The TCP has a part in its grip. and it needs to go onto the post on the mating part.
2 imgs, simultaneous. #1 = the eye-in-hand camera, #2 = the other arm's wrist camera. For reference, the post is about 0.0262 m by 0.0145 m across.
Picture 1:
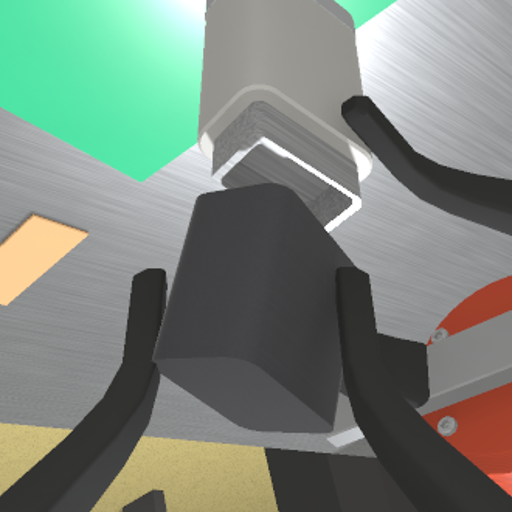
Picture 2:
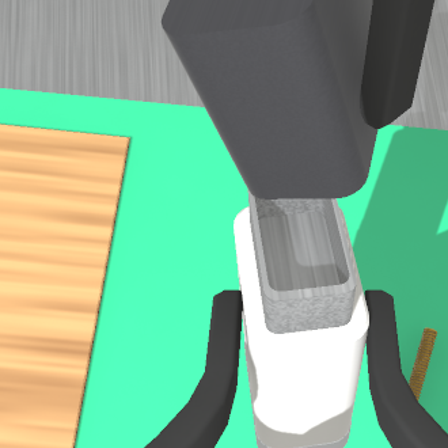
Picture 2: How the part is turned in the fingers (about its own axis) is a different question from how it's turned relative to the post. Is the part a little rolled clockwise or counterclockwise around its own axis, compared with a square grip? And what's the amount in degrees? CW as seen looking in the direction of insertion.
counterclockwise, 30 deg
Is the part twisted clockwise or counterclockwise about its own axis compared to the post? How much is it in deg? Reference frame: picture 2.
clockwise, 22 deg
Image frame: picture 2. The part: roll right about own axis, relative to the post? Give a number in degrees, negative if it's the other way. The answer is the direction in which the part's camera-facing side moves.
-22
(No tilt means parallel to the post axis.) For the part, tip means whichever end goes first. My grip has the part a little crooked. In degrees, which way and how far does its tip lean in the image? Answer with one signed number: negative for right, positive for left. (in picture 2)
-17°
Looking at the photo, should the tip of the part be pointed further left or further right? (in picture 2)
It should be pointed further left.
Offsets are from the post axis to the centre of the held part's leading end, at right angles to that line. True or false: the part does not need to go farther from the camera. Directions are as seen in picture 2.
True
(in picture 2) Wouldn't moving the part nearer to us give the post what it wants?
Yes
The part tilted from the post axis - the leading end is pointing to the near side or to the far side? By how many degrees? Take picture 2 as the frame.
far side, 3 deg
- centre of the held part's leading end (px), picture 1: (280, 237)
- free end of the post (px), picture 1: (287, 192)
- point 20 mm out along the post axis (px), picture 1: (291, 275)
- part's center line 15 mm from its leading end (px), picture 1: (262, 320)
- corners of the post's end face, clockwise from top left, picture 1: (206, 181), (257, 132), (366, 202), (313, 243)
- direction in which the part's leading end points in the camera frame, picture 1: [0.20, -0.88, 0.43]
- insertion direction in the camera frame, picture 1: [0.00, -0.77, 0.63]
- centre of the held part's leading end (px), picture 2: (322, 120)
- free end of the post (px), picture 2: (299, 230)
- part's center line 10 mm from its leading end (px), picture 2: (303, 66)
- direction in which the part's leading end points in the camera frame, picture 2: [0.28, 0.50, 0.82]
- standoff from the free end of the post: 18 mm
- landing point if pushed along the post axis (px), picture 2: (317, 202)
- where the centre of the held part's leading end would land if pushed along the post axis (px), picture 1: (278, 164)
